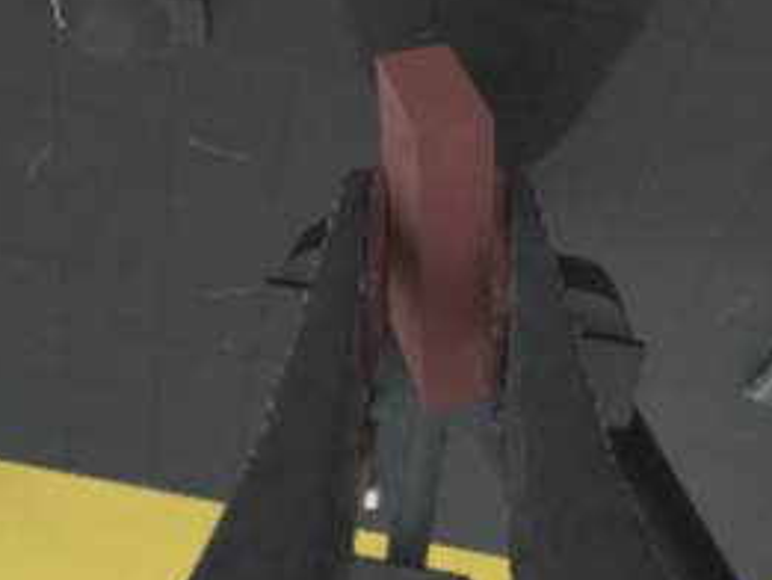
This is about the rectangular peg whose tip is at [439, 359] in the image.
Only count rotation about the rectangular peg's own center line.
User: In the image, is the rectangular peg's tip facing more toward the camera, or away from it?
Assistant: Away
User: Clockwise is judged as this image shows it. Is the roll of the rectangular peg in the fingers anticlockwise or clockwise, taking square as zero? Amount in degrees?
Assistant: Anticlockwise, 17°
